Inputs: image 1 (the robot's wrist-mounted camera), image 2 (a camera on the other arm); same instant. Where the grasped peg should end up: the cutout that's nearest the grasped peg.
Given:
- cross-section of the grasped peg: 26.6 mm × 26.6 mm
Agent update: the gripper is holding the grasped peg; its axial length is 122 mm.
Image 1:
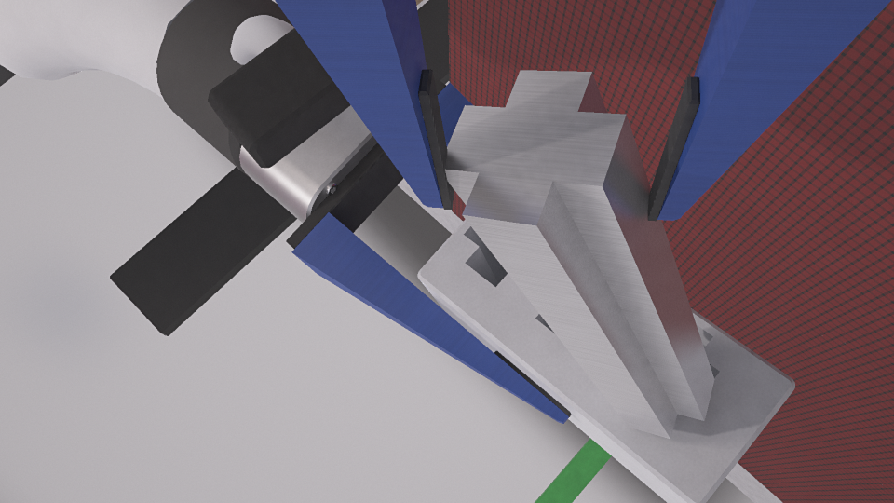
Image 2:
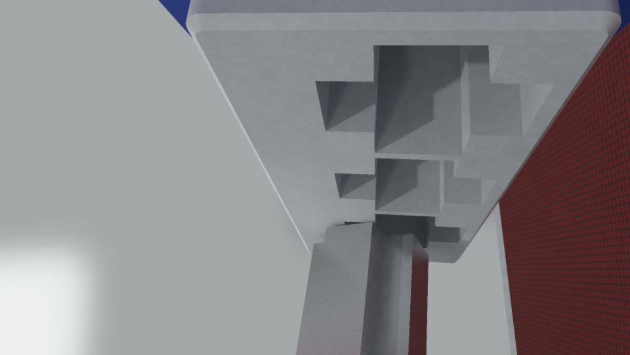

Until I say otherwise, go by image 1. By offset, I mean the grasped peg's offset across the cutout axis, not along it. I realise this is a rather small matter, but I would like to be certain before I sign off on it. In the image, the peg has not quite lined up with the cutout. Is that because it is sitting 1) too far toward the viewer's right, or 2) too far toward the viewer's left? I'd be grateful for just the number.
2
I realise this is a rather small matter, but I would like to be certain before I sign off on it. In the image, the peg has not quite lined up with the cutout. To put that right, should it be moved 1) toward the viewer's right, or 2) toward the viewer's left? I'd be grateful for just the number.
1
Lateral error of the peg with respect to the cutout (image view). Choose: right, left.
Left
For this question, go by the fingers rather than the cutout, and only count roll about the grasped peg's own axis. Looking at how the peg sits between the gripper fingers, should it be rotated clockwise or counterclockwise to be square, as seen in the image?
Counterclockwise
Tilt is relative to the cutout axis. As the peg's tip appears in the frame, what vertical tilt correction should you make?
Tip tilted up
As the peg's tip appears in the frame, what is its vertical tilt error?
Tip tilted down
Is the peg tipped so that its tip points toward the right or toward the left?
Its tip points toward the right.
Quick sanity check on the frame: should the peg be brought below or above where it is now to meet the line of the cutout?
Above
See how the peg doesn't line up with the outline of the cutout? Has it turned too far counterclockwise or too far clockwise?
counterclockwise
